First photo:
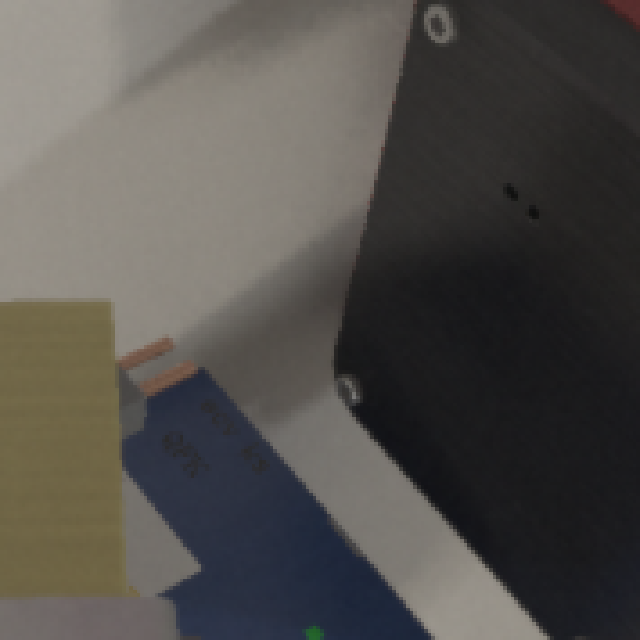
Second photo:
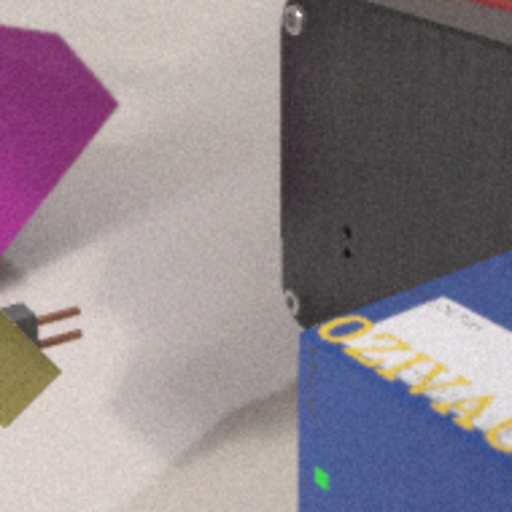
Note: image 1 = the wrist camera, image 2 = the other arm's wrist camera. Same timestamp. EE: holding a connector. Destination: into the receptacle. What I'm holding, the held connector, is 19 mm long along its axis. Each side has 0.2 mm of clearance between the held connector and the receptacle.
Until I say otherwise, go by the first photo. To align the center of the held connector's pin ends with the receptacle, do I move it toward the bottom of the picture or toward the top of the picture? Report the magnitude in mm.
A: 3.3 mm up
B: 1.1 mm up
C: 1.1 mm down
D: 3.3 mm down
C

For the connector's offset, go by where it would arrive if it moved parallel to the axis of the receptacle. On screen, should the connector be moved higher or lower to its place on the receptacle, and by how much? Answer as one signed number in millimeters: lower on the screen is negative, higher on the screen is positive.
-1.1 mm

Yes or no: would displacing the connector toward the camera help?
No

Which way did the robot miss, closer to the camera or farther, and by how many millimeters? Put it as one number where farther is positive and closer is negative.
-1.0 mm
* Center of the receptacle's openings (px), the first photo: x=521, y=203
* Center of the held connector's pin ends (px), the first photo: x=180, y=354
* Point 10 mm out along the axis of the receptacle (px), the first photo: x=454, y=236
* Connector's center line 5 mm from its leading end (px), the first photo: x=135, y=376
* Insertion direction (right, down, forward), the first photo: [0.86, -0.42, 0.30]
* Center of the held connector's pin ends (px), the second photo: x=79, y=322
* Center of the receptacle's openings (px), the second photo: x=347, y=242
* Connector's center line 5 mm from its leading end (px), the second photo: x=44, y=331
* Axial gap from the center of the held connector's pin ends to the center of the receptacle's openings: 44.5 mm
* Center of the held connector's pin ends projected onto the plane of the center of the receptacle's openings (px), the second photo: x=341, y=241
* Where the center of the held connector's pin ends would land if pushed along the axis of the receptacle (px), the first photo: x=522, y=192

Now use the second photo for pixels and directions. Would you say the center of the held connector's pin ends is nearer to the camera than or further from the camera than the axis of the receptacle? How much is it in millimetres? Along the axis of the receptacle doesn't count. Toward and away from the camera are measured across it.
1.4 mm further

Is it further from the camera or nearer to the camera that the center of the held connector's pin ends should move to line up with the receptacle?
Nearer
